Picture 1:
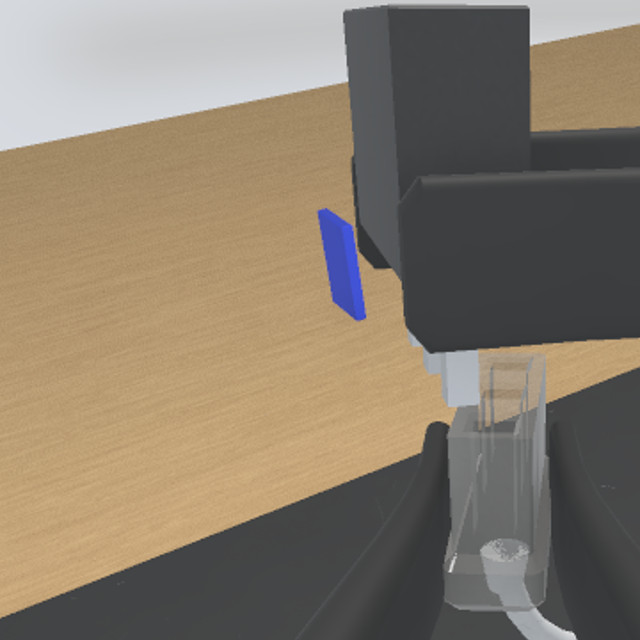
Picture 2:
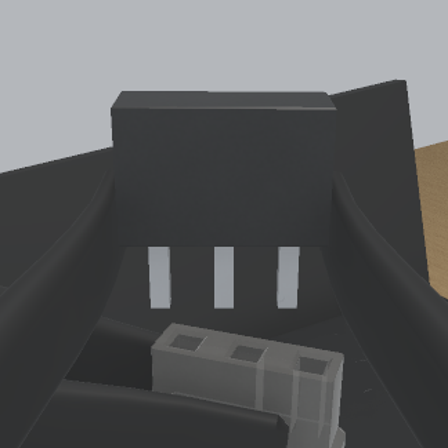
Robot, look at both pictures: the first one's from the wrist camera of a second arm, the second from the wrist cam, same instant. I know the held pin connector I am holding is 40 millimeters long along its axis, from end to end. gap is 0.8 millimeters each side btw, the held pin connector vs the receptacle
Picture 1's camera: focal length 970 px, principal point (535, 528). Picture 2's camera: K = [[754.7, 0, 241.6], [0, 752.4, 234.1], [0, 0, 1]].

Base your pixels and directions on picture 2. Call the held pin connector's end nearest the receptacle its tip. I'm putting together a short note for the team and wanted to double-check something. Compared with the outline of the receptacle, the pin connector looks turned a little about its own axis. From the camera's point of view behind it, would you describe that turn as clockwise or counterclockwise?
Counterclockwise
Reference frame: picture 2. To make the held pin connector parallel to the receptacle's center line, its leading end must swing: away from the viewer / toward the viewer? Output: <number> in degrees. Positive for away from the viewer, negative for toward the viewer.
0
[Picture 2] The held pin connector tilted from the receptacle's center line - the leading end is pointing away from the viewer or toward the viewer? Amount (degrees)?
0°
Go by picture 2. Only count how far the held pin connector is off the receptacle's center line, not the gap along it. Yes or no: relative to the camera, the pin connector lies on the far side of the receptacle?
Yes
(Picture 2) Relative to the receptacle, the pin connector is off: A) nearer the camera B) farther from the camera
B
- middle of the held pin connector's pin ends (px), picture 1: (440, 368)
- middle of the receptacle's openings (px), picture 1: (501, 390)
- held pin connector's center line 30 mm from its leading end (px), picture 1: (427, 106)
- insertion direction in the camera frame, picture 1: [0.00, 0.89, 0.45]
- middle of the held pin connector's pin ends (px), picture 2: (223, 303)
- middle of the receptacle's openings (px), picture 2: (247, 350)
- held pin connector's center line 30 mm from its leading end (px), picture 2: (224, 152)
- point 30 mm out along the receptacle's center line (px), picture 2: (250, 196)
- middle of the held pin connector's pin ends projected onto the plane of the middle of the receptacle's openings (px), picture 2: (223, 326)
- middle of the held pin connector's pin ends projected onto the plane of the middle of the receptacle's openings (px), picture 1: (442, 407)
